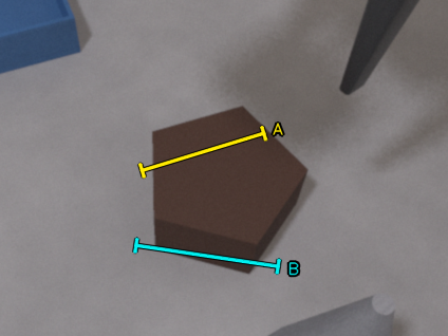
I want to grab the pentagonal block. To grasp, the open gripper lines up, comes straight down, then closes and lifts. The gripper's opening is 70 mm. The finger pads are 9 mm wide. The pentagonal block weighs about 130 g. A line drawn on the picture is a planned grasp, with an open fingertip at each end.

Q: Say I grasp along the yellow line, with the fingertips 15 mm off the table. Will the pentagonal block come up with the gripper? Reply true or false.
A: true
